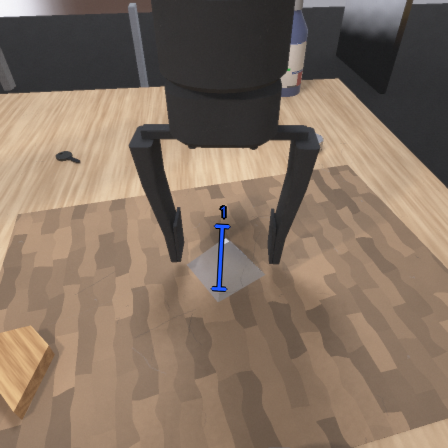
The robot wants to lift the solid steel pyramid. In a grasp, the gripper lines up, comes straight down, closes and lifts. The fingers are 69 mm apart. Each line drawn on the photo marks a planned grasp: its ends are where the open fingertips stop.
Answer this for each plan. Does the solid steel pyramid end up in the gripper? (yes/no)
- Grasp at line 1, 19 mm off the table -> no
